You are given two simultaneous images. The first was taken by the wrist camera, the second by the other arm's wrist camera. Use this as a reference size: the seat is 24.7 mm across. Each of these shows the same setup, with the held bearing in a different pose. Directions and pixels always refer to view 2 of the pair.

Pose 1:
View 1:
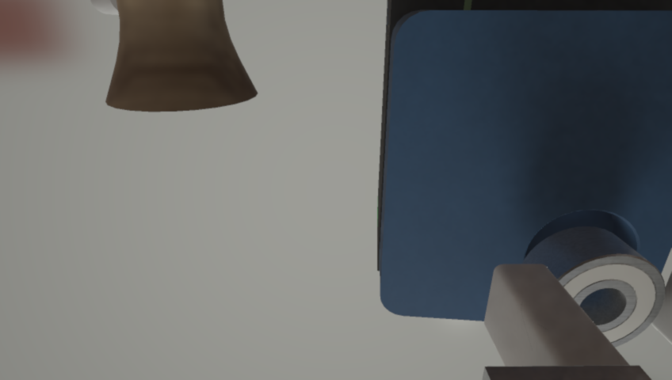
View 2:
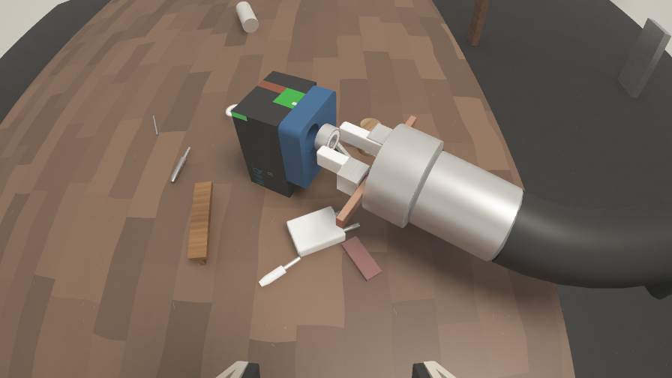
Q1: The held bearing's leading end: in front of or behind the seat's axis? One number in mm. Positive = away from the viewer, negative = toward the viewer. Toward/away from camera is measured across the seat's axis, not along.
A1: 3.3
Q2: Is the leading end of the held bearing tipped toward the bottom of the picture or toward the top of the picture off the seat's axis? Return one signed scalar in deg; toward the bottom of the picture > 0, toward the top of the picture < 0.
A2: -5
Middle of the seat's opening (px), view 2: (312, 137)
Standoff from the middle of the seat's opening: 7.3 mm

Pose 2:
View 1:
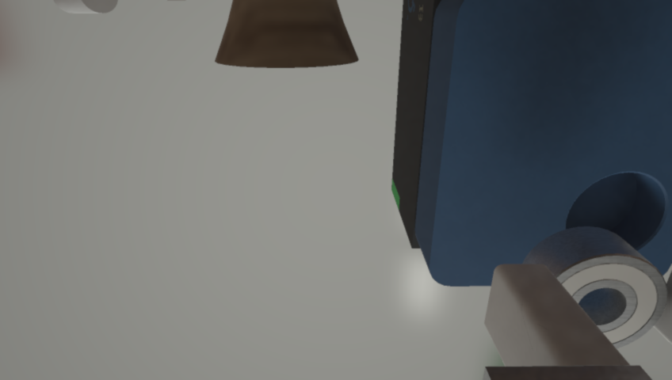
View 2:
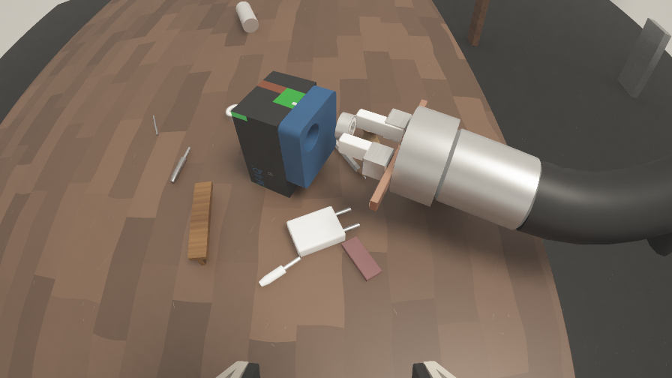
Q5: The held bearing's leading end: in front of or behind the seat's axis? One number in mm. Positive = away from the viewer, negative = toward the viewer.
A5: 9.1
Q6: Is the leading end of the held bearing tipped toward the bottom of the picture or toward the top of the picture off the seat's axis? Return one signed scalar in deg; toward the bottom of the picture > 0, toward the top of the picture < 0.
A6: 3
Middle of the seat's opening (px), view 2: (312, 137)
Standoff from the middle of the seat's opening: 17.2 mm

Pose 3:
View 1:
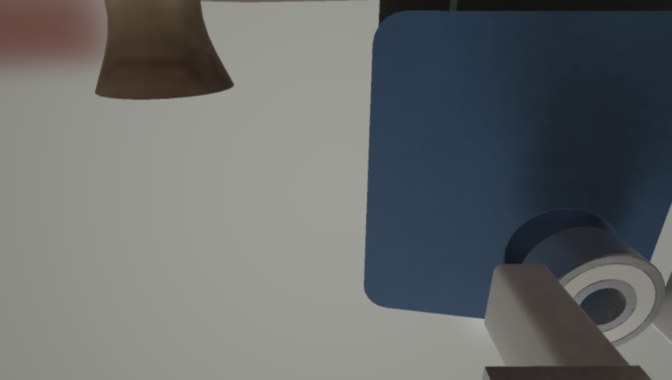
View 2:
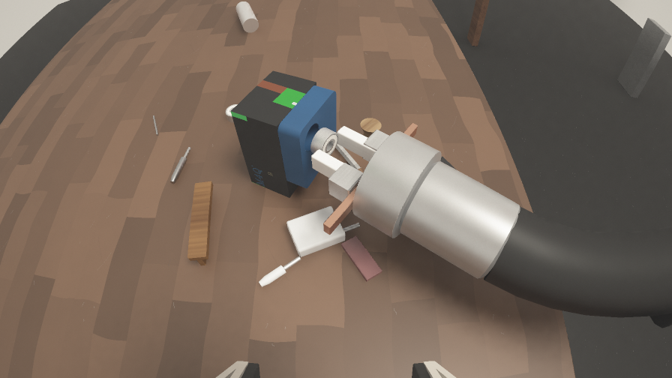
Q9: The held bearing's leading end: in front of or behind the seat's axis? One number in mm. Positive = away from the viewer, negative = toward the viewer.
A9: 0.0
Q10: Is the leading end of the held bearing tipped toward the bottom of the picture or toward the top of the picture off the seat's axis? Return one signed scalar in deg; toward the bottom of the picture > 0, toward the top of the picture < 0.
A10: -8
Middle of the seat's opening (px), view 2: (312, 137)
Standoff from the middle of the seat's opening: 7.3 mm

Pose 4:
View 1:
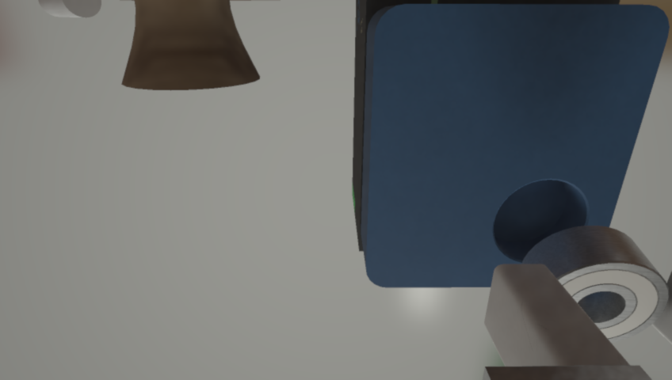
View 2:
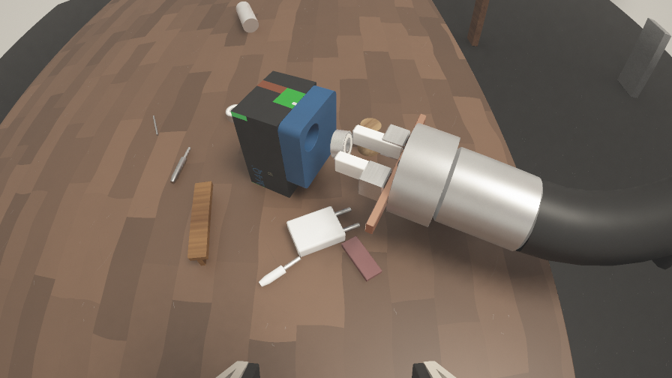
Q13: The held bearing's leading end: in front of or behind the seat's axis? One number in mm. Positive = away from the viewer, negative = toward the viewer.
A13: 1.4
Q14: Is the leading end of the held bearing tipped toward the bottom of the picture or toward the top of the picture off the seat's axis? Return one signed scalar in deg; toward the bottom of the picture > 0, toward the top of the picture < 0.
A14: 11
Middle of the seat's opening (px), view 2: (312, 137)
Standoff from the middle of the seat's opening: 21.3 mm

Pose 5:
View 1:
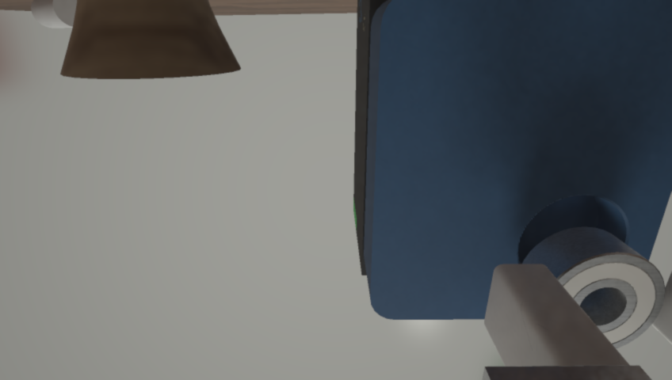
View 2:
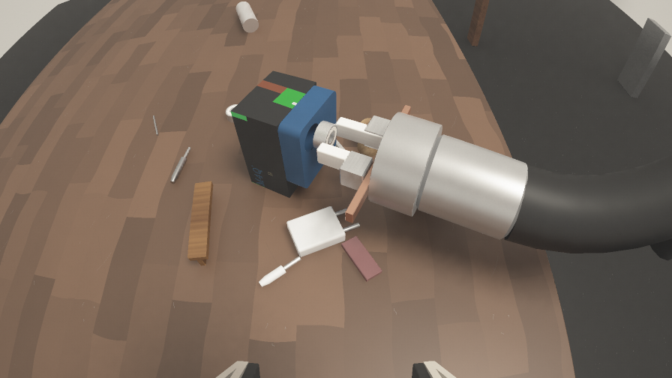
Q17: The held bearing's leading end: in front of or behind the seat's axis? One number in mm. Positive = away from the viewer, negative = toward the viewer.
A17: -1.3
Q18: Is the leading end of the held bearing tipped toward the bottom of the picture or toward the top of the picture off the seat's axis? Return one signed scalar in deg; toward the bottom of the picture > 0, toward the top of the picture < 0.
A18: 0
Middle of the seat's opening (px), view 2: (312, 137)
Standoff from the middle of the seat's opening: 6.1 mm

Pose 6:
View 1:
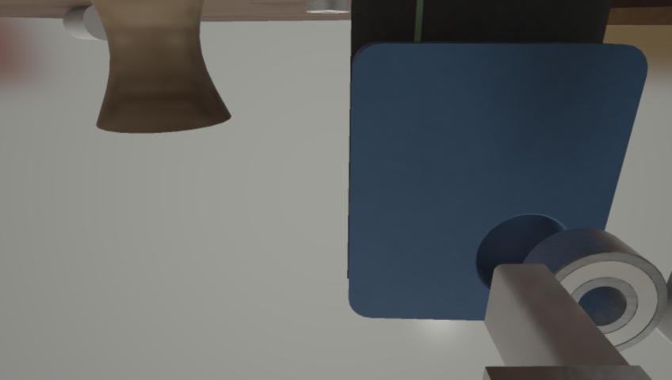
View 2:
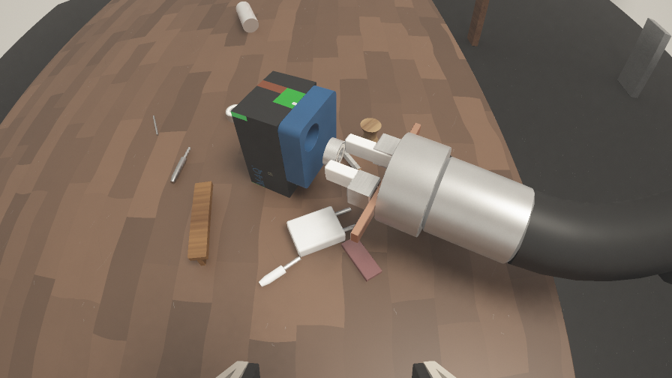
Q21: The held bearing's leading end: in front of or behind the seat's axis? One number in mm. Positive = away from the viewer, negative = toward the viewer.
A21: 1.7
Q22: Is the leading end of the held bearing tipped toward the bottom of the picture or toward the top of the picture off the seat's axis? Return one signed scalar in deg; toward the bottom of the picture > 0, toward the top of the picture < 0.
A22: 1
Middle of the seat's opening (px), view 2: (312, 137)
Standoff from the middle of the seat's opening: 17.2 mm
